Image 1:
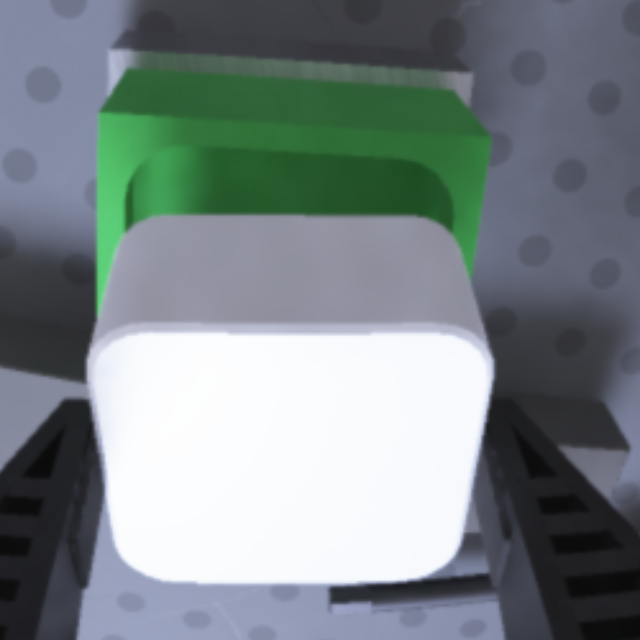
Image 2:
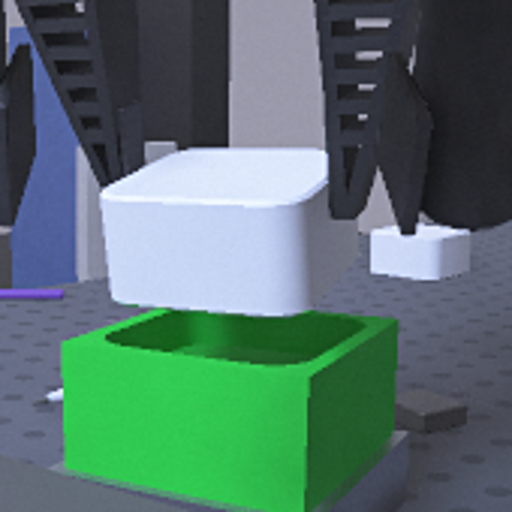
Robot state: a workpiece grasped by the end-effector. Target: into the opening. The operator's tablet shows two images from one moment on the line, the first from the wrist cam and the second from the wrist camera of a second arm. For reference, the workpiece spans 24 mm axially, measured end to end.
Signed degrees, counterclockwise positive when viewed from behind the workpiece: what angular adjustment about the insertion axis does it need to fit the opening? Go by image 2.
-4

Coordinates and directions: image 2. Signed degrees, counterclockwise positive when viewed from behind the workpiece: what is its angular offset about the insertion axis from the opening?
+4

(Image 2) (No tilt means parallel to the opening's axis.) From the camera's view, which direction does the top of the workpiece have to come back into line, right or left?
Right

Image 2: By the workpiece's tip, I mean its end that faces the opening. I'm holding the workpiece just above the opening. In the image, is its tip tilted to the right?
Yes

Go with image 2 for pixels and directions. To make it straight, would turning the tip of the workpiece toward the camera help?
Yes

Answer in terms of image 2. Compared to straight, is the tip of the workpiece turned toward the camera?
No

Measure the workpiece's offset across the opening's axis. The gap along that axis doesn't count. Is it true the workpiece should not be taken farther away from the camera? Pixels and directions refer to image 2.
No
